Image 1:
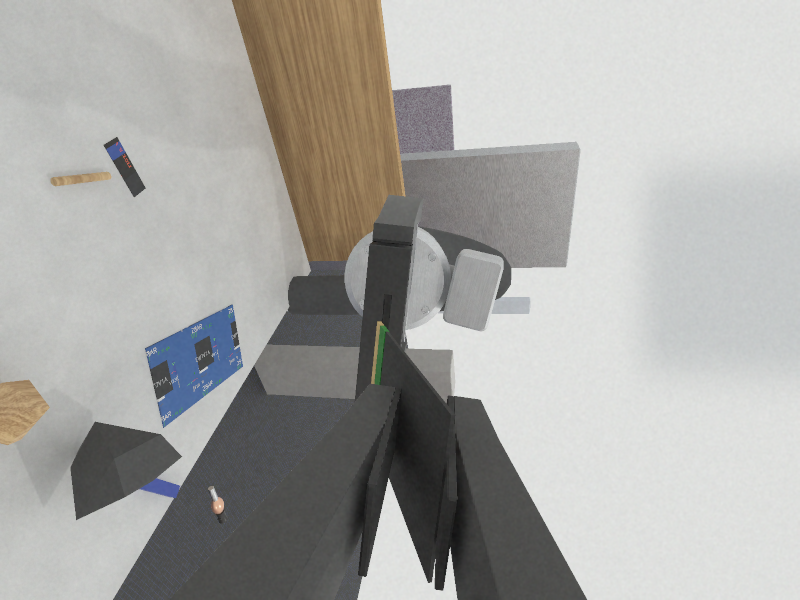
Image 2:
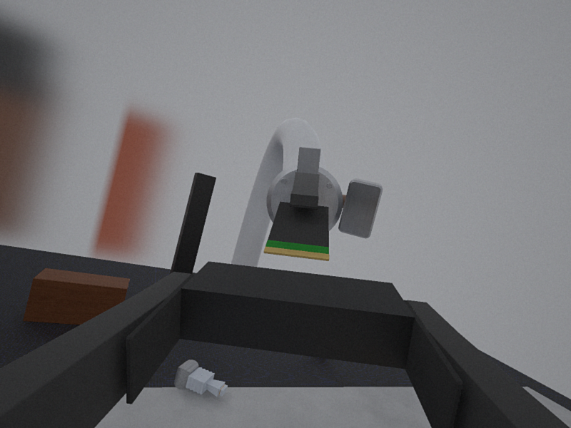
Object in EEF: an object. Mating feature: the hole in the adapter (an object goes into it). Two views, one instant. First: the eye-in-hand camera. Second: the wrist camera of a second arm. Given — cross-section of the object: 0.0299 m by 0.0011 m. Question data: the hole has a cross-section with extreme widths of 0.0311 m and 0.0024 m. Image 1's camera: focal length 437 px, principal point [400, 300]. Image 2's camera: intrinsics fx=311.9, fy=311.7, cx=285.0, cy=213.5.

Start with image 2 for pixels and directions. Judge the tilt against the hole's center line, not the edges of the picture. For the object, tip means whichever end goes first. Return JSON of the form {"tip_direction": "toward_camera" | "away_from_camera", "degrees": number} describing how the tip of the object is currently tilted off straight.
{"tip_direction": "away_from_camera", "degrees": 17}
